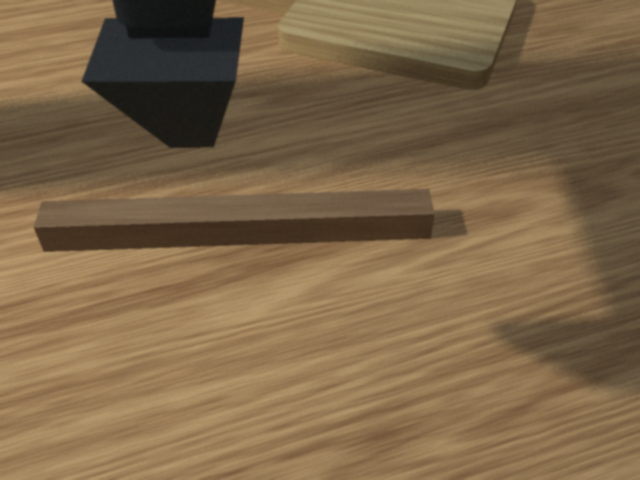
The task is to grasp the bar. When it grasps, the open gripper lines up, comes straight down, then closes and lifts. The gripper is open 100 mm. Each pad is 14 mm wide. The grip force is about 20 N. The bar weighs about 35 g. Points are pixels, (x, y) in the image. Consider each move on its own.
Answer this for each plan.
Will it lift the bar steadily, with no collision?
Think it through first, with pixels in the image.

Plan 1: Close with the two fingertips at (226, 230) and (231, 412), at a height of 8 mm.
Way in: a finger hits the bar at (210, 218).
Answer: No

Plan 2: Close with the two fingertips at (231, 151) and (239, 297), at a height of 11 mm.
Way in: clear.
The fingers overlap it by 6 mm from their tips.
Width at the pads: 18 mm
Once gripped, the pads press on it head-on.
Weight: about 35 g
Center of mass: (237, 220), 1 mm horizontally from the middle of where it's gripped
The pads can hold that.
Answer: Yes

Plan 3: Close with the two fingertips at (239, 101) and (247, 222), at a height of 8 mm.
Way in: a finger hits the bar at (260, 208).
Answer: No

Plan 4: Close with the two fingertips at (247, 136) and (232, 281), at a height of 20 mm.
Way in: clear.
Between the pads: nothing. They close 3 mm short of it.
Answer: No
